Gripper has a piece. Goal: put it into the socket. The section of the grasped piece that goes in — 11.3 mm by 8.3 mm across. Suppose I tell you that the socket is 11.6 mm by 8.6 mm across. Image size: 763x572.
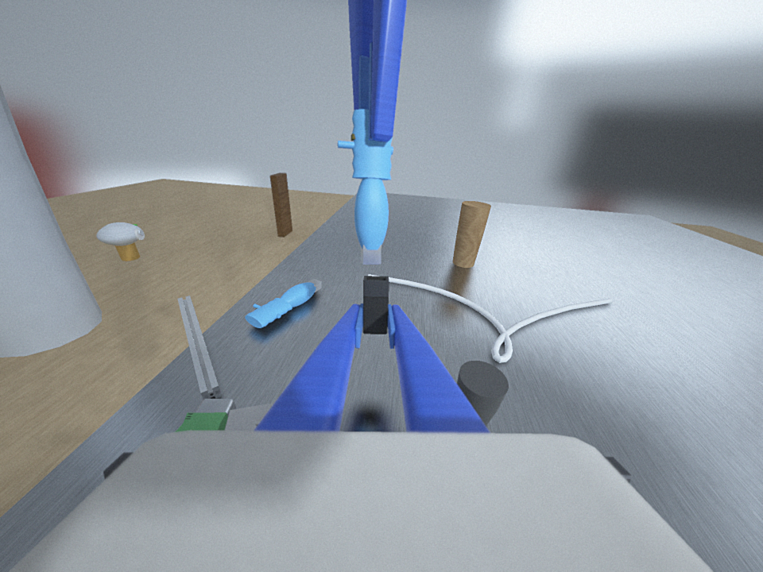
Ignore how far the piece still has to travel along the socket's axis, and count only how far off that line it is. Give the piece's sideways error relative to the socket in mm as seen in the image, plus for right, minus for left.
-3.8 mm
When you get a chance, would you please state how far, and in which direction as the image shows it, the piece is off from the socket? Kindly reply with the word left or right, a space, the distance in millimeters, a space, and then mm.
left 3.8 mm
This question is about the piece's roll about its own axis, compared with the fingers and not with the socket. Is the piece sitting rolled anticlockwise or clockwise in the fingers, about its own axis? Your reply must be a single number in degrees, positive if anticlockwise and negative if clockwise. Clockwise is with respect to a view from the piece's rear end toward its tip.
-11
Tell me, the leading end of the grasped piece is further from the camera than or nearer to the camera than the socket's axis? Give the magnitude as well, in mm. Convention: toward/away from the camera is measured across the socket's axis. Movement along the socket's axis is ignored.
Unclear from this view: probably between 2.0 mm nearer and 10.0 mm further. A closer look or another angle would help.
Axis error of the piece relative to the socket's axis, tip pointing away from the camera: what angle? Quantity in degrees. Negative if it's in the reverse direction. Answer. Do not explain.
0
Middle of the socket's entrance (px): (376, 278)
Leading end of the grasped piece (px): (370, 263)
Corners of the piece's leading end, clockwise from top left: (361, 262), (377, 262), (380, 264), (363, 264)
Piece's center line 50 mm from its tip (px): (371, 179)
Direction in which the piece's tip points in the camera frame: [-0.03, 0.96, 0.26]
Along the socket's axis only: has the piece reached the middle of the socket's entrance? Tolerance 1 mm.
No
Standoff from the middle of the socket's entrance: 9.2 mm
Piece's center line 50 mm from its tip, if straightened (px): (371, 179)
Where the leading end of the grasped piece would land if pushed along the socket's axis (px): (370, 277)
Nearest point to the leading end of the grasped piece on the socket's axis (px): (376, 264)
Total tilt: 0°
